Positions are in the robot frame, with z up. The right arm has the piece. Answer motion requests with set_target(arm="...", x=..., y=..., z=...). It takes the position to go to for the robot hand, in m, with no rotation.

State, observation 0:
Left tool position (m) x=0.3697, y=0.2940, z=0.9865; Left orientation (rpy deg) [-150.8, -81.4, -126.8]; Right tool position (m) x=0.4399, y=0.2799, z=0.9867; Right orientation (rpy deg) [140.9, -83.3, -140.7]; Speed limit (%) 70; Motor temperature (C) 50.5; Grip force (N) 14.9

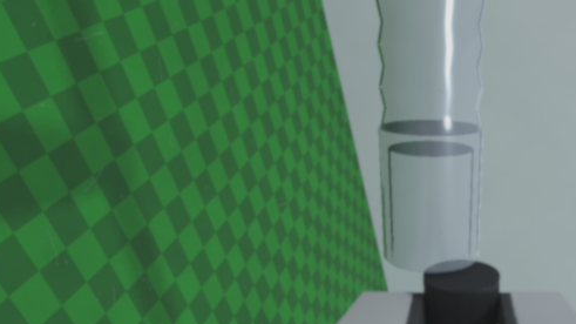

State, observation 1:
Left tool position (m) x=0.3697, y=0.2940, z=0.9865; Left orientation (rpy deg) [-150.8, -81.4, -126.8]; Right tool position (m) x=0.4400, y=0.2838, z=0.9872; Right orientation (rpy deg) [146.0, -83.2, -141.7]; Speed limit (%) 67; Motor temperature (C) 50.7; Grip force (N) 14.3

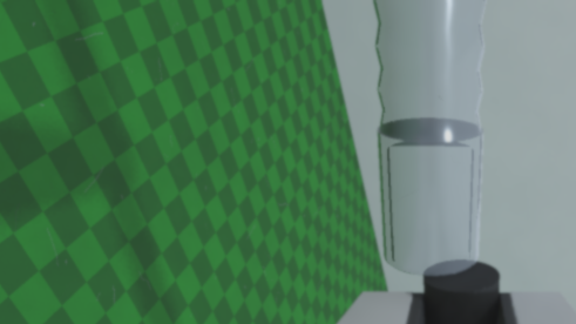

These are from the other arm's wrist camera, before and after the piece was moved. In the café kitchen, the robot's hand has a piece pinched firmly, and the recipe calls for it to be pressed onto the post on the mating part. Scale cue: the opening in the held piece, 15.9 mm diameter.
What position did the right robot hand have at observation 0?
x=0.4399, y=0.2799, z=0.9867

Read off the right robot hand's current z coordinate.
0.9872
